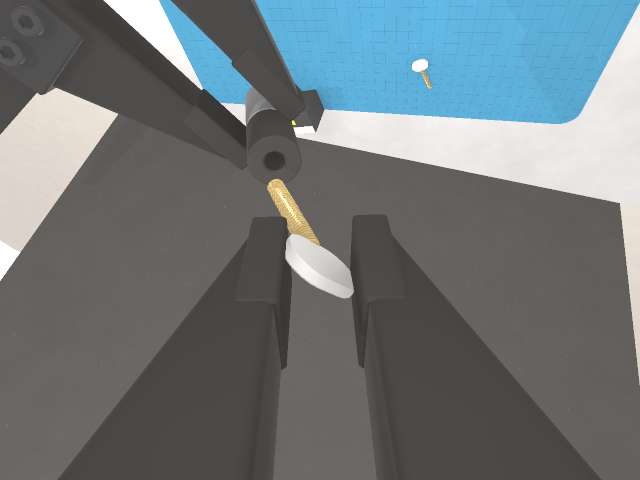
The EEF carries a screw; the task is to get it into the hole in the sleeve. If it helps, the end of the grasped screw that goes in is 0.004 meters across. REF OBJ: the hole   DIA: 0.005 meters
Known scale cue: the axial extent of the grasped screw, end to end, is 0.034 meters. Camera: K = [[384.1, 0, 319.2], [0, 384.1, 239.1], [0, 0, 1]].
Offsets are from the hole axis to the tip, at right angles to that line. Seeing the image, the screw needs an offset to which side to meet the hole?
The right

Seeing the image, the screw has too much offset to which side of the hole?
The left

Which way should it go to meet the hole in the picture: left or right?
Right

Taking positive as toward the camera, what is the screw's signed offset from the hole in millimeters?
-2.8 mm

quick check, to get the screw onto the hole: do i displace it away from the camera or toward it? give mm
toward the camera, 2.8 mm

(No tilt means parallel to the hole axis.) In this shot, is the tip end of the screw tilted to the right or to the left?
It's tilted to the left.

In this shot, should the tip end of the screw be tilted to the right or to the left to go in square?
It should be tilted to the right.
